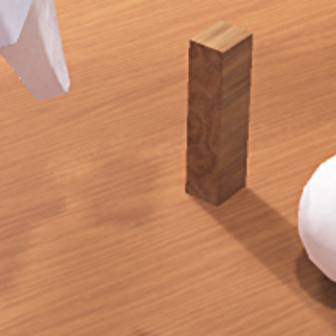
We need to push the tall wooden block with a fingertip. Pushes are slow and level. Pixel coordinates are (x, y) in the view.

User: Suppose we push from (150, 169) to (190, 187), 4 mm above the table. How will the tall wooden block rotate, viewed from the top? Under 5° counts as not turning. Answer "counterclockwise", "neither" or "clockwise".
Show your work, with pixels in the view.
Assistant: In the view, it goes mostly right.
The center of mass is at (218, 114). Projected to the push's height, it's at (216, 182).
The push's line passes below the center of mass.
Pushing right, below the center of mass, turns it counterclockwise.
Answer: counterclockwise
